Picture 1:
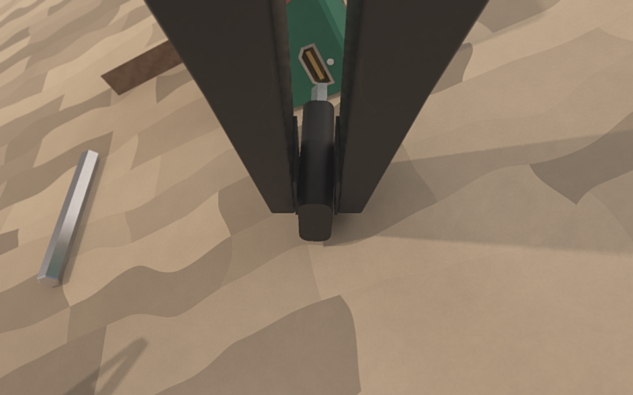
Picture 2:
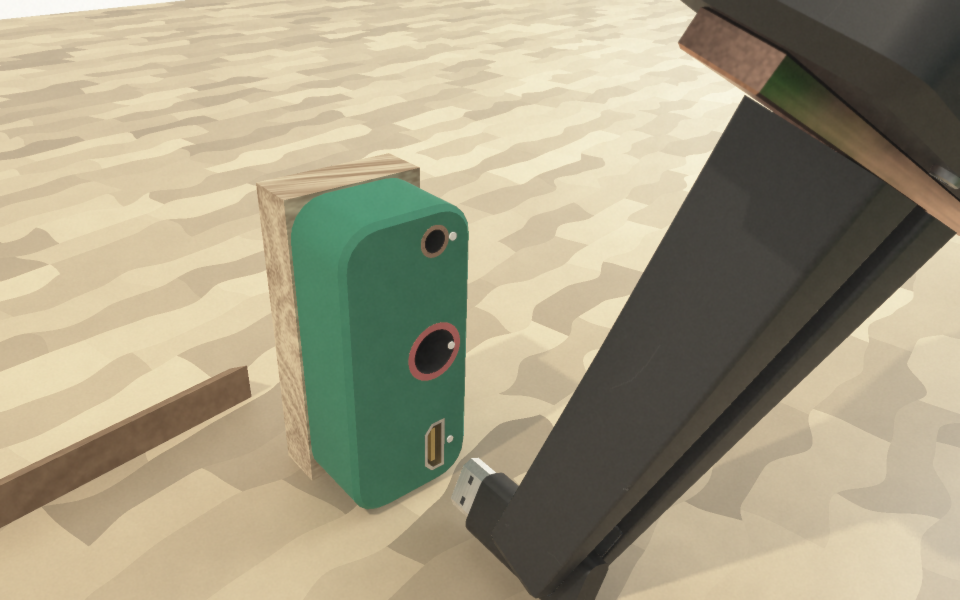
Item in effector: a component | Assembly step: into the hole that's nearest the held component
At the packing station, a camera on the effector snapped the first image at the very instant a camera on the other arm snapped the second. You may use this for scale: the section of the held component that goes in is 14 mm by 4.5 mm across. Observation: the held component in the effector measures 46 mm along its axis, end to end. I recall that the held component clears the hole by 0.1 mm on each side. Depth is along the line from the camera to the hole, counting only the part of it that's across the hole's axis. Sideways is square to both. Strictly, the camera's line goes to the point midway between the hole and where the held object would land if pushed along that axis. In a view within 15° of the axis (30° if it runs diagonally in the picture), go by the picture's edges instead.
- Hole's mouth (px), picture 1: [315, 67]
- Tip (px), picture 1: [319, 101]
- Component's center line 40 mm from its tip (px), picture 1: [315, 205]
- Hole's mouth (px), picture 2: [434, 446]
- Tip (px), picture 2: [462, 480]
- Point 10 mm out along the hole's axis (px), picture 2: [457, 465]
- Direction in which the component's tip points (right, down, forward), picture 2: [-0.63, -0.40, 0.67]
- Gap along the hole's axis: 12 mm
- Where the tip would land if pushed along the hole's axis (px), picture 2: [434, 456]
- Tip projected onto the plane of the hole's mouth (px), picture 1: [319, 75]

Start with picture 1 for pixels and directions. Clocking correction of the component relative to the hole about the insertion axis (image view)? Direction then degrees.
CCW 24 deg

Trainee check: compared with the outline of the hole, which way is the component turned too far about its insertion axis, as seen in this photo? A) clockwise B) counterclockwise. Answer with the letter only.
A

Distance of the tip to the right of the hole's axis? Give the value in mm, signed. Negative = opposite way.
1

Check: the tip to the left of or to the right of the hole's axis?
Right

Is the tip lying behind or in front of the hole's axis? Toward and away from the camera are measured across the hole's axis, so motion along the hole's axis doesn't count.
Behind
